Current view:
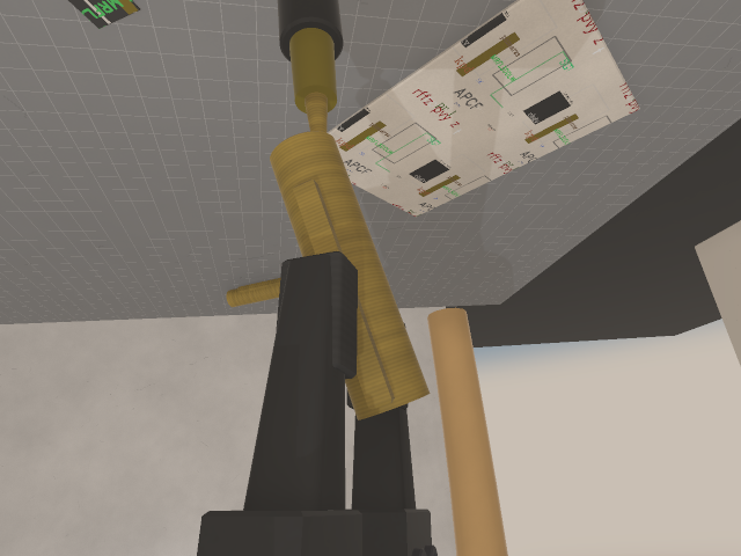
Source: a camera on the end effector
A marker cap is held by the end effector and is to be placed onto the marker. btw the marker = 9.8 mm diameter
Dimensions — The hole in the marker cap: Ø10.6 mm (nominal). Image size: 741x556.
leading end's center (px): (302, 150)
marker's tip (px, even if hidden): (319, 140)
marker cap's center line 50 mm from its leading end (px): (391, 399)
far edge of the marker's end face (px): (319, 144)
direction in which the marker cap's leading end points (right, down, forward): [-0.34, -0.92, 0.21]
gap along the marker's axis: 3.4 mm
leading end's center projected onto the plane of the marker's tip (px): (301, 136)
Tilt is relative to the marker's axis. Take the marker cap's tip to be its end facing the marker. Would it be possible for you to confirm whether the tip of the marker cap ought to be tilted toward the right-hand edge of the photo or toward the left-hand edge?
It ought to be tilted toward the right-hand edge.
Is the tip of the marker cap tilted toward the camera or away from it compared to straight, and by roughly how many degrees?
Toward the camera, 7°
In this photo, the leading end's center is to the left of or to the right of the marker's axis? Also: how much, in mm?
left, 3.4 mm
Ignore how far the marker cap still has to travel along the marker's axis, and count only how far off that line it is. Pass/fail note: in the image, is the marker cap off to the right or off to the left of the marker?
Off to the left
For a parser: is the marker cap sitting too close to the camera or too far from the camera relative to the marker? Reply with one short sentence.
It is too close to the camera.
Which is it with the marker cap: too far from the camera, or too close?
Too close to the camera, 1.4 mm.
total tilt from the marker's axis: 16 degrees
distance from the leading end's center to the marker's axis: 3.7 mm
